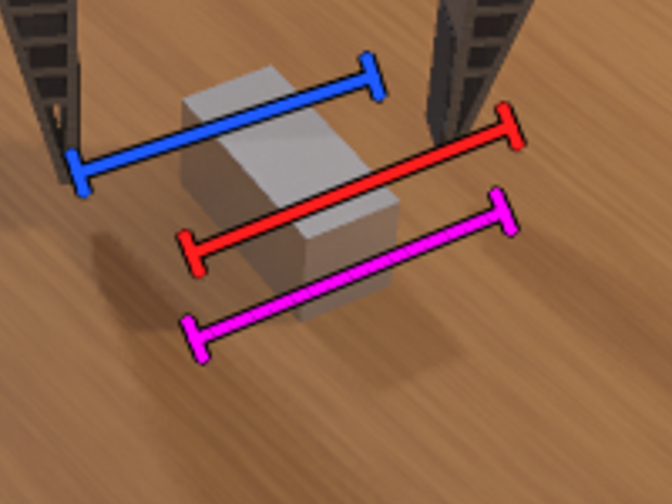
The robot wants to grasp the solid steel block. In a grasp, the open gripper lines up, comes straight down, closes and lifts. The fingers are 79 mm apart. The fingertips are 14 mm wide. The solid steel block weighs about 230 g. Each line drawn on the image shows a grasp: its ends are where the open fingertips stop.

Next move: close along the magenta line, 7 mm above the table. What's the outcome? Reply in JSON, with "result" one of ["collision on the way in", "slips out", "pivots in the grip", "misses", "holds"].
{"result": "holds"}
